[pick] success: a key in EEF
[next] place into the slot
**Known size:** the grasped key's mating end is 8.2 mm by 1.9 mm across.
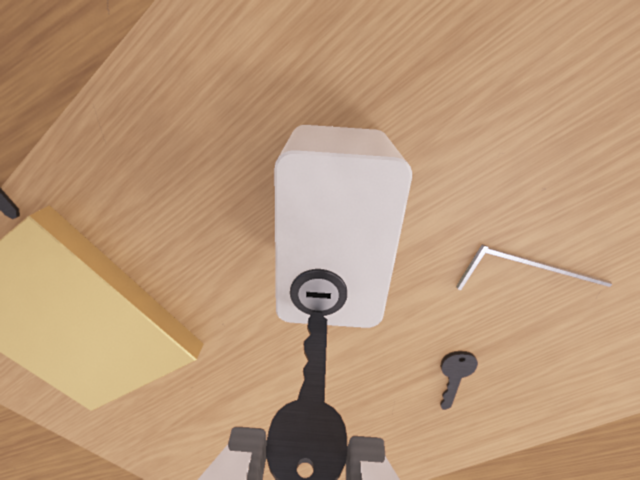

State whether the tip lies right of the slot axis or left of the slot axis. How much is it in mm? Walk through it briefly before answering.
Tip at [316, 314], slot at [318, 295]
Gap along the axis ≈ 0.3 mm
Pushed straight in, it lands at [316, 313]
Its miss has a component of 0.8 px left
Scale that way ≈ 2.78 px/mm
Offset = 0.8 / 2.78 = 0.3 mm
Answer: Left, 0.3 mm

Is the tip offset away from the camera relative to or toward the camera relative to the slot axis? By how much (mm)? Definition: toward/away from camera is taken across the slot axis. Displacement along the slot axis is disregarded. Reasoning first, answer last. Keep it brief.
Tip at [316, 314], slot at [318, 295]
Gap along the axis ≈ 0.3 mm
Pushed straight in, it lands at [316, 313]
Its miss has a component of 18.4 px away from the camera
Scale that way ≈ 2.16 px/mm
Offset = 18.4 / 2.16 = 8.5 mm
Answer: Away, 8.5 mm

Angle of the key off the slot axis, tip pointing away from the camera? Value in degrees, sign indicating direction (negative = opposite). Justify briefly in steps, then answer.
If it were straight, the key would be seen about 42° from end-on
It's seen about 49° from end-on
Its rear end leans 49 - 42 = 7° away from the camera, so its tip points toward the camera
Answer: -7

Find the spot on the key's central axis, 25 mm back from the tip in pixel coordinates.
[311, 378]

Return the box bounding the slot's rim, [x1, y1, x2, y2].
[305, 291, 331, 298]

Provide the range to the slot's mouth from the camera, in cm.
11.4 cm

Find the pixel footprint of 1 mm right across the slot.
2.8

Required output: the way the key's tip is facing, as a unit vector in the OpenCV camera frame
[0.05, -0.59, 0.81]

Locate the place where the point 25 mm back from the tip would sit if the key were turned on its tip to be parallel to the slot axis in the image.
[313, 371]

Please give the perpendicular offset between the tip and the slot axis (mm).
8.5 mm

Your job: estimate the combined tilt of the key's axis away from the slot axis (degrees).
7°
